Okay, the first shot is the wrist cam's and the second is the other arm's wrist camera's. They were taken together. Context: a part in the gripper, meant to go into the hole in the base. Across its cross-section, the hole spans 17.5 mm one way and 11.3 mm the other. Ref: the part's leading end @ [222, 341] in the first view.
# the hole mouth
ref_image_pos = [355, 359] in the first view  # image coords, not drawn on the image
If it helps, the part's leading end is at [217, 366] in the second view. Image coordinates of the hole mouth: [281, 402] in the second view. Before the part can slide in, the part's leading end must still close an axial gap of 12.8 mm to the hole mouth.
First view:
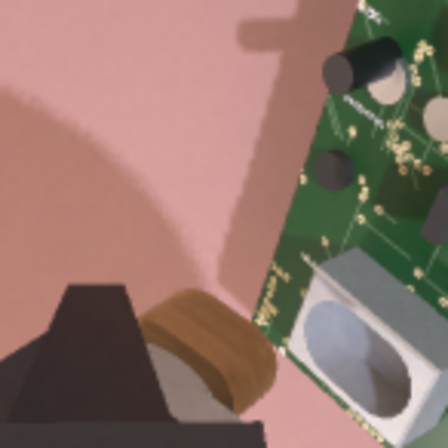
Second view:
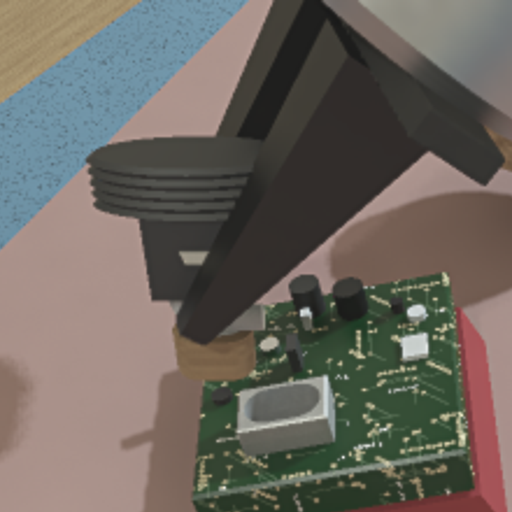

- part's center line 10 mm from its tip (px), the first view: [172, 378]
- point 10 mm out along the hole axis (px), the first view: [299, 391]
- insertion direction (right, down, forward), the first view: [0.77, -0.41, 0.49]
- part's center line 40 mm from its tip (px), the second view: [196, 197]
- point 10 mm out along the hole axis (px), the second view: [269, 368]
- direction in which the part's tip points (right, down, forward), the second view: [-0.01, 0.73, 0.68]
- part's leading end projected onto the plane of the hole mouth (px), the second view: [234, 410]
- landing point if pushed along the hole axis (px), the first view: [295, 304]
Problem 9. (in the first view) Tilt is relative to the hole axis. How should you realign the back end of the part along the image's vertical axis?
Tilt it up
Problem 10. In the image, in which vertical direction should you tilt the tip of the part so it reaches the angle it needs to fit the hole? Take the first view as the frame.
Down
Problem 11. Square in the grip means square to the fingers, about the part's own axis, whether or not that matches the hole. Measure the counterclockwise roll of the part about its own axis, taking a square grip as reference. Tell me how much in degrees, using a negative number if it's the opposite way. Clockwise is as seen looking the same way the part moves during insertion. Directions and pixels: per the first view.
-15
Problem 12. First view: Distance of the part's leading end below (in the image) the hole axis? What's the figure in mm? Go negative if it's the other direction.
-9.5
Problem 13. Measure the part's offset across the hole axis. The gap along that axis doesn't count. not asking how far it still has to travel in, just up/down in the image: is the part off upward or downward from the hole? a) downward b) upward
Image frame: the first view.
b
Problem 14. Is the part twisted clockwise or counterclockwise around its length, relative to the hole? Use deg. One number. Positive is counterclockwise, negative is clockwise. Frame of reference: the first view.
-1
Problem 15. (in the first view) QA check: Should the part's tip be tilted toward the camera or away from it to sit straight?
The tip should be tilted 9° toward the camera.
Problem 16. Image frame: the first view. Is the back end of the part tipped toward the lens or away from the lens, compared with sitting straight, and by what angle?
Toward the lens, 9°
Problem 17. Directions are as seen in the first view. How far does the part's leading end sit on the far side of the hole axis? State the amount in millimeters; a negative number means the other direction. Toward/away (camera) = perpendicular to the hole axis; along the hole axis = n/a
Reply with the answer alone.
5.2
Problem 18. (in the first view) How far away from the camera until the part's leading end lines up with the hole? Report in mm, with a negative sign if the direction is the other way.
-5.2
